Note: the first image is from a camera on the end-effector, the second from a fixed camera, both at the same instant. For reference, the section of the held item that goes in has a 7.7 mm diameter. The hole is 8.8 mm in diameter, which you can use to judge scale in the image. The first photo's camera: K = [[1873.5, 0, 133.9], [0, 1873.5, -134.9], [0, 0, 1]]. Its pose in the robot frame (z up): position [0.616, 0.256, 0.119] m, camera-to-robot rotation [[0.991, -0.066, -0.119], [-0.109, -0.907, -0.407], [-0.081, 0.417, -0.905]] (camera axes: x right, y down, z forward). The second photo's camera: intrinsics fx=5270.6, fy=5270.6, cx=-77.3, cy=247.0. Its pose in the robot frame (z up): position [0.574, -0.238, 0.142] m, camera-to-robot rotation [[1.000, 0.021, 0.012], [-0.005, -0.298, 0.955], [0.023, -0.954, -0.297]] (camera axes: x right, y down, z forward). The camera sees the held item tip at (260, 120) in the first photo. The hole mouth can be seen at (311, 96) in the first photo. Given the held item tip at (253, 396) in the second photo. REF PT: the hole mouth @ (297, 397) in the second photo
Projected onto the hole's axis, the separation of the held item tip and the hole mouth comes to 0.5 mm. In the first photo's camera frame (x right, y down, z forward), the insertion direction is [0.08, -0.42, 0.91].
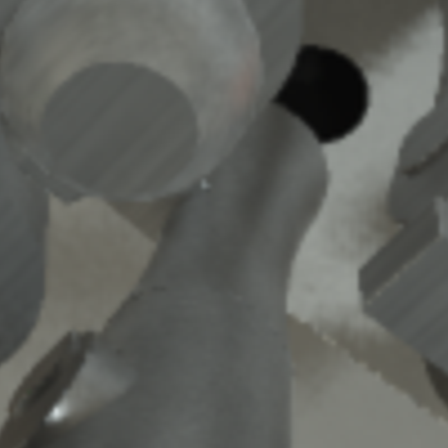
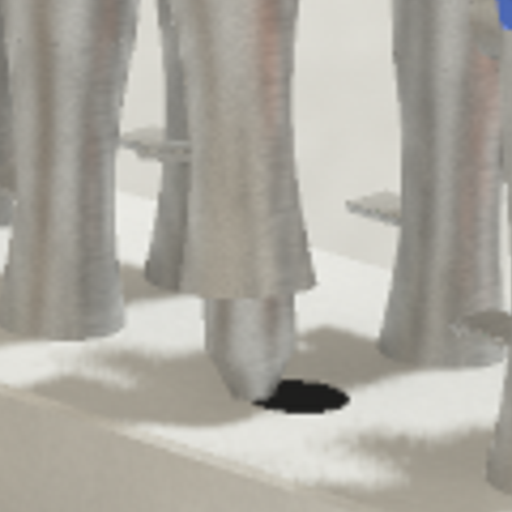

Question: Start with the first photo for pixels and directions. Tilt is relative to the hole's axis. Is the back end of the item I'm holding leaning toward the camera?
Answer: Yes.
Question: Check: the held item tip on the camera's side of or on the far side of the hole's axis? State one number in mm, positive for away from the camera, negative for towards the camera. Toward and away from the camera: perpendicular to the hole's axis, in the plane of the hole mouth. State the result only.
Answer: 1.9
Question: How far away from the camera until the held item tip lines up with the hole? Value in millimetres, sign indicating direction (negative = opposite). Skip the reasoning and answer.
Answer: -1.9
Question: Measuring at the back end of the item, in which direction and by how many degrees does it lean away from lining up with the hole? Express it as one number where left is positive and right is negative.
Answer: +5°
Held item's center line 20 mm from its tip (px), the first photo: (227, 246)
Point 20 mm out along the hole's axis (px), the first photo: (312, 258)
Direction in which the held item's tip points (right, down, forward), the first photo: [0.17, -0.28, 0.94]
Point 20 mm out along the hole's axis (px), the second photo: (308, 169)
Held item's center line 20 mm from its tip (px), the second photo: (242, 160)
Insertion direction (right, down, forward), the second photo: [-0.02, 0.95, 0.30]
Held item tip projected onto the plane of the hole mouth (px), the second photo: (253, 402)
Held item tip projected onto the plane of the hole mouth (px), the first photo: (260, 117)
